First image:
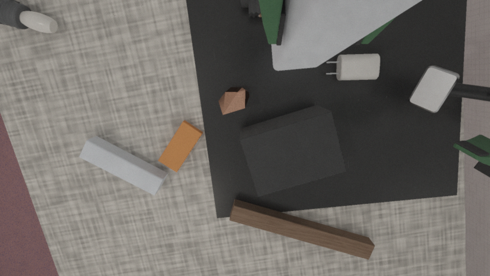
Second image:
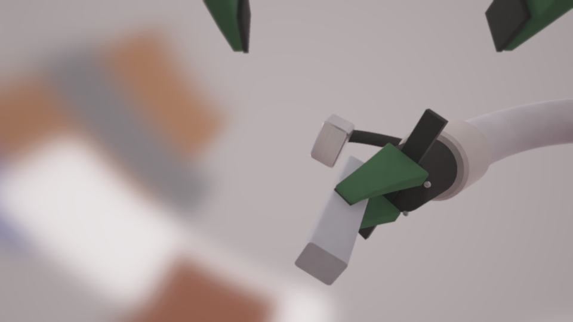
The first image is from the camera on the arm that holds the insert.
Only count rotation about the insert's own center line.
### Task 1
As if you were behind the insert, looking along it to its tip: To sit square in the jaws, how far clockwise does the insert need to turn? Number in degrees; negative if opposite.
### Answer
5
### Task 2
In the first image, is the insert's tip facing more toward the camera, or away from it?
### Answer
away
